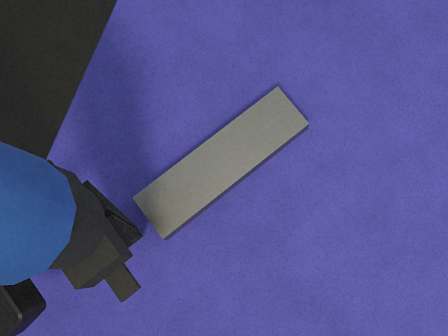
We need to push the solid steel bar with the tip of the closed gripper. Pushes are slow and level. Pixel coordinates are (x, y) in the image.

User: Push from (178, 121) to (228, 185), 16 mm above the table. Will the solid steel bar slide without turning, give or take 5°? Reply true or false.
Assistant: false
